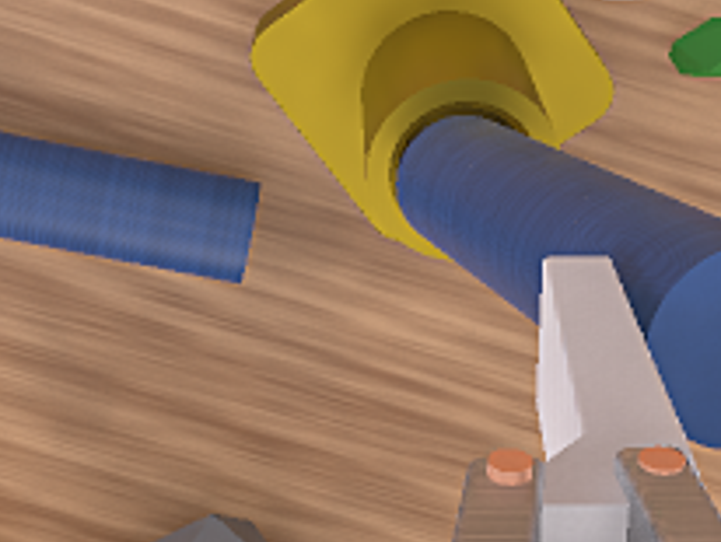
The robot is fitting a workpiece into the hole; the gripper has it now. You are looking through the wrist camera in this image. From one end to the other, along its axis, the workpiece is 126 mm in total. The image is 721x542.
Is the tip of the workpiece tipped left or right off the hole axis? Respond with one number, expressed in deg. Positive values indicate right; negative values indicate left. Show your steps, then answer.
Tip at (460,181)
50 mm back along its center line: (543,229)
If it were straight, that would be at (483,280)
The difference has a component of 69.8 px right
At about 5.61 px/mm, that's 69.8 / 5.61 = 12.4 mm
Its back end leans asin(12.4 / 50) = 14° that way, so its tip points left
Final answer: -14
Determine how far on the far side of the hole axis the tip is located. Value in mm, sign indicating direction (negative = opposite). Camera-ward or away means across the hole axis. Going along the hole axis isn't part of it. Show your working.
Tip at (460,181), hole at (463,172)
Gap along the axis ≈ 9.8 mm
Pushed straight in, it lands at (457,165)
Its miss has a component of 8.7 px to the near side
Scale that way ≈ 4.24 px/mm
Offset = 8.7 / 4.24 = 2.1 mm
Final answer: -2.1
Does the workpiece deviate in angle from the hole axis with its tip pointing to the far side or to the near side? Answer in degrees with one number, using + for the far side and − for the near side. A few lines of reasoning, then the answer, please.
Tip at (460,181)
50 mm back along its center line: (543,229)
If it were straight, that would be at (483,280)
The difference has a component of 31.3 px to the near side
At about 4.98 px/mm, that's 31.3 / 4.98 = 6.3 mm
Its back end leans asin(6.3 / 50) = 7° that way, so its tip points to the far side
Final answer: 7
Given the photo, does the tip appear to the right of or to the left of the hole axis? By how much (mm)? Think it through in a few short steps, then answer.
Tip at (460,181), hole at (463,172)
Gap along the axis ≈ 9.8 mm
Pushed straight in, it lands at (457,165)
Its miss has a component of 4.7 px left
Scale that way ≈ 4.62 px/mm
Offset = 4.7 / 4.62 = 1.0 mm
Final answer: 1.0 mm left
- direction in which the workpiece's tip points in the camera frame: [-0.14, -0.28, 0.95]
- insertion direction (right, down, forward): [0.06, -0.46, 0.89]
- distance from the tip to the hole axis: 2.3 mm
